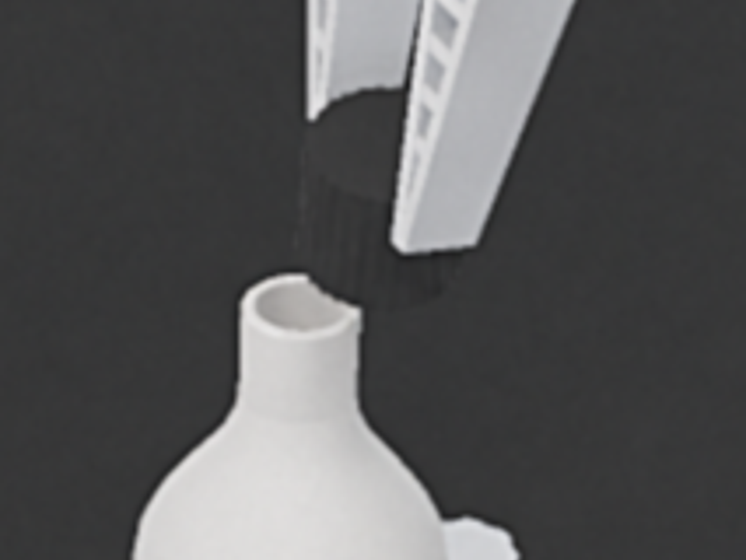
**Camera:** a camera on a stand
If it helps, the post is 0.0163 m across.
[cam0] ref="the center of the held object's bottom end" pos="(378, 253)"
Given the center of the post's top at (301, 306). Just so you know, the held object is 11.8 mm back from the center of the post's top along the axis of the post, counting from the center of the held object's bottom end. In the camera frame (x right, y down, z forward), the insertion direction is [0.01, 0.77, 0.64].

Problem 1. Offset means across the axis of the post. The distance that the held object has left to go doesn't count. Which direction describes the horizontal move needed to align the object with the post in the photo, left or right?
Left

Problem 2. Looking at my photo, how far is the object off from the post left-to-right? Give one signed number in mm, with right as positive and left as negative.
+10.3 mm

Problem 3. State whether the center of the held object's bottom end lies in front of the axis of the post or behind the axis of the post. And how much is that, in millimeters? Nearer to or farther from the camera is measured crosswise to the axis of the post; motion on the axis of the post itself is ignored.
In front, 4.8 mm
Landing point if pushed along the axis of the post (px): (374, 327)

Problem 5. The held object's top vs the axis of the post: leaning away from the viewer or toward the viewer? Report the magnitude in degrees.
Toward, 12.4 deg

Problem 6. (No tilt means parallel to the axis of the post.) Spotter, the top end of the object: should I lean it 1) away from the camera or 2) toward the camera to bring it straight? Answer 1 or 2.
1

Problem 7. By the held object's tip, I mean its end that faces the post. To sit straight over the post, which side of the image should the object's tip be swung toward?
Right

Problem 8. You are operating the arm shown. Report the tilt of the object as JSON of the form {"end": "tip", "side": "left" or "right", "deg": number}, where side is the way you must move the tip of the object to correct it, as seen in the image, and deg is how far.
{"end": "tip", "side": "right", "deg": 2.2}
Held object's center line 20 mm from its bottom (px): (389, 144)
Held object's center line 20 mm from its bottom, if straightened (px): (384, 125)
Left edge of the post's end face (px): (243, 303)
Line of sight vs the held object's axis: 46.3 deg
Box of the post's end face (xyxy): [243, 275, 359, 337]
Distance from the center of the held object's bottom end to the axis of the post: 11.4 mm
